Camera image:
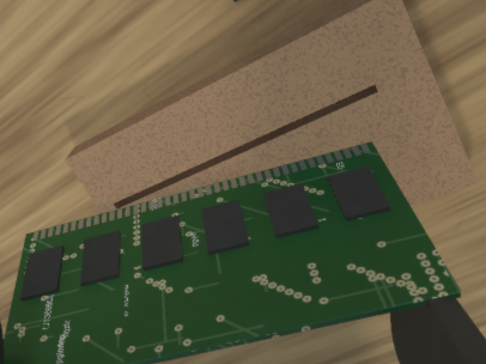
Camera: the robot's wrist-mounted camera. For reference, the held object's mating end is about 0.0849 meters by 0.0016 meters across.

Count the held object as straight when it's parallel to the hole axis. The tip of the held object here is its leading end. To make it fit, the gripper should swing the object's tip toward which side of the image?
Right
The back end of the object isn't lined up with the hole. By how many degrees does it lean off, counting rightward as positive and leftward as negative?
+15°
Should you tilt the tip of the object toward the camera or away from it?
away
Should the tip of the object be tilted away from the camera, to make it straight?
Yes
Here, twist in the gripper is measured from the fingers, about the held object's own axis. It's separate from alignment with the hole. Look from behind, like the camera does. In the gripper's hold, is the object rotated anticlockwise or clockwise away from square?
It's rotated anticlockwise by 14 degrees.
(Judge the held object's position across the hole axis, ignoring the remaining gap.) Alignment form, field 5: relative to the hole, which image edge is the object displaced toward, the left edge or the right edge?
Left edge
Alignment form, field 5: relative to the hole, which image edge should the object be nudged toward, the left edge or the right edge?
Right edge
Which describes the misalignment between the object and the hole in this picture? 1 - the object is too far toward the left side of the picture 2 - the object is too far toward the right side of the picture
1
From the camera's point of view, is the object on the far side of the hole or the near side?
The near side
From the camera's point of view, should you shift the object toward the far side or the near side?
The far side
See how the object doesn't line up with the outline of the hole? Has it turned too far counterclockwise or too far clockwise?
clockwise
